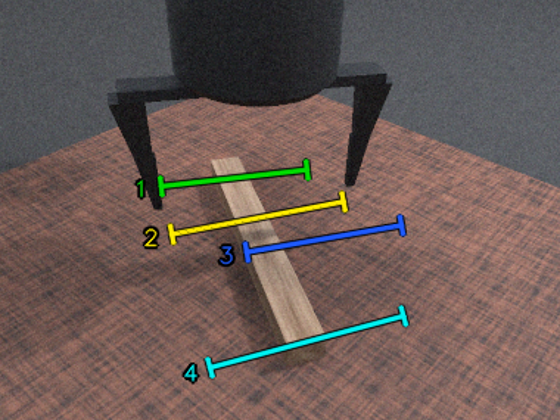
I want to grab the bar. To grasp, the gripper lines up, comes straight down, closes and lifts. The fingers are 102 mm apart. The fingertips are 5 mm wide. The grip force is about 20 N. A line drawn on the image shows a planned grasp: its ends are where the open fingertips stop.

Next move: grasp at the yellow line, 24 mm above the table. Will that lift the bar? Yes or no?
No
